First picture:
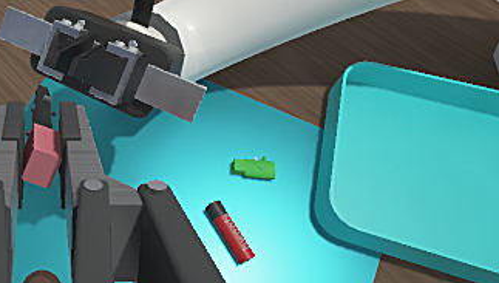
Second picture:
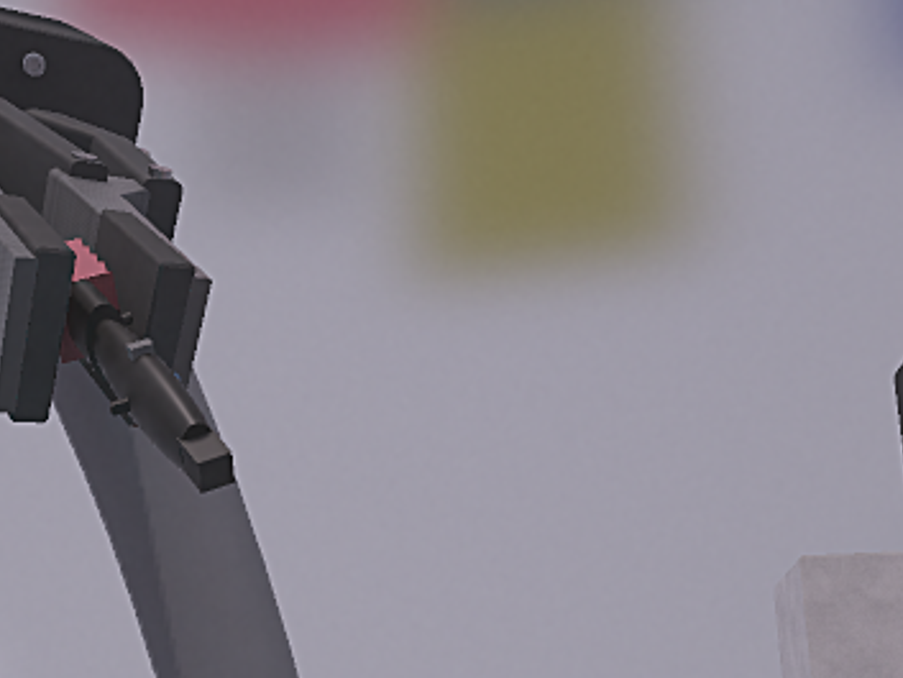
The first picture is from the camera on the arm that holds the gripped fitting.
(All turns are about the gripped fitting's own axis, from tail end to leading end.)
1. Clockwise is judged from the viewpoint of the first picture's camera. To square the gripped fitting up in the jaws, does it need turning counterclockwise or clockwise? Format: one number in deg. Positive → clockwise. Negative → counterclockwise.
-21

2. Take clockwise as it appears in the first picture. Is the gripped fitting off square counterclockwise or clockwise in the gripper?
clockwise

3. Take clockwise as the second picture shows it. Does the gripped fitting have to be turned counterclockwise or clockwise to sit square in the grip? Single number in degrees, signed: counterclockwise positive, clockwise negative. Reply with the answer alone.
-21
